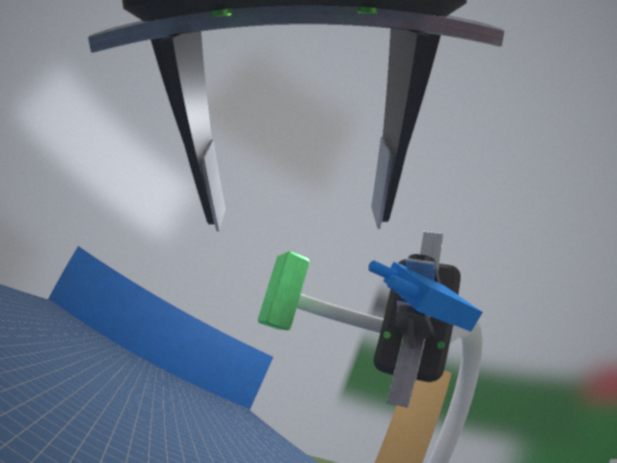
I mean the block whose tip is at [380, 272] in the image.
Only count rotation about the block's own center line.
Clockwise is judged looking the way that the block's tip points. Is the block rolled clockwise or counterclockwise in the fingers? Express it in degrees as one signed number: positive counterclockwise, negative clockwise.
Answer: 29

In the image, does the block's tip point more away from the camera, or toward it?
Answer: Toward

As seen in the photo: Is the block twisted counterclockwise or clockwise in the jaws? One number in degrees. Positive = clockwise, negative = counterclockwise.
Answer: 29
